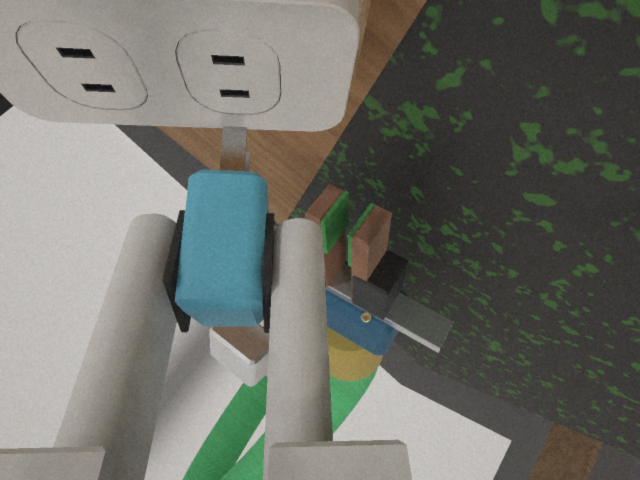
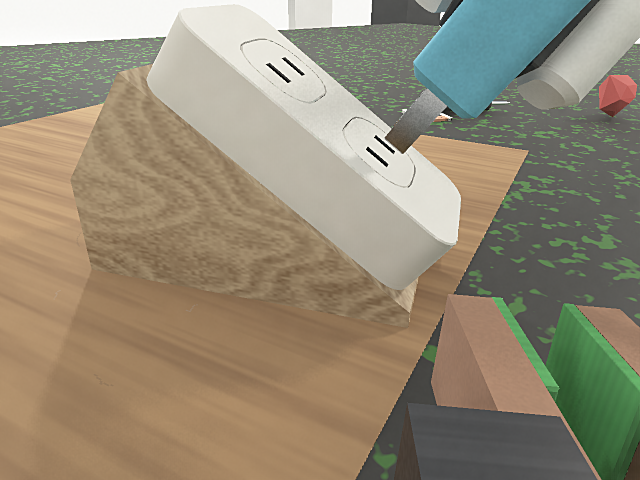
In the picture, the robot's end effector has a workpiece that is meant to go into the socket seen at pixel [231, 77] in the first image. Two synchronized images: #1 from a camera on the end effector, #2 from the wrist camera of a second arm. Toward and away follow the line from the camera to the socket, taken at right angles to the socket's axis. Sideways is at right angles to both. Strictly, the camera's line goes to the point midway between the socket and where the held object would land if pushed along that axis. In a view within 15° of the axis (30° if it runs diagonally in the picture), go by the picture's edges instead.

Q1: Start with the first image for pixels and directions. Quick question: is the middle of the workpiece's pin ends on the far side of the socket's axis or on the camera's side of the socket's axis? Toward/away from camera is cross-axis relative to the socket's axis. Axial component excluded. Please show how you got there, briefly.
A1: The first image: tip at (237, 139), socket at (231, 77)
The second image: tip at (397, 139), socket at (381, 150)
Let g be the gap along the axis, d the offset away from the first image's camera, and s the offset to the right in the first image
s ≈ 2.9 mm
In the first image it looks 16.4 mm out along the axis: 0.77 g + 0.63 d - 0.01 s = 16.4
In the second image it looks 4.8 mm out along the axis: 0.95 g - 0.32 d - 0.04 s = 4.8
Solving: g = 9.9 mm, d = 14.0 mm
=> far side

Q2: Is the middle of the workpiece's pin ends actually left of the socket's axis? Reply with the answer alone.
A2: no

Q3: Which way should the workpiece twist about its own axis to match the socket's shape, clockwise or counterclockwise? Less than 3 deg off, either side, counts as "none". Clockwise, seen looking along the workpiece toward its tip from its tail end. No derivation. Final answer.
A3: none

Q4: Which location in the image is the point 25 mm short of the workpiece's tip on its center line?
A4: (231, 220)

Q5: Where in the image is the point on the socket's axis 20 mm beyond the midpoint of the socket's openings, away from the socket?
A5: (226, 143)

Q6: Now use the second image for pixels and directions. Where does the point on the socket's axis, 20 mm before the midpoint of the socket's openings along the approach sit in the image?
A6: (427, 98)

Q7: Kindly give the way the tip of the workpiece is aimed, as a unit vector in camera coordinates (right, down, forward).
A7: [-0.57, 0.63, 0.52]

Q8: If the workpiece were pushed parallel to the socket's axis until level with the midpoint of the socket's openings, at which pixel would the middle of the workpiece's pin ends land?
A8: (373, 166)

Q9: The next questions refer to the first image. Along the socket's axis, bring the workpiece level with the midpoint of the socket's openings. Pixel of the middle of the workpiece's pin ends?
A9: (239, 110)
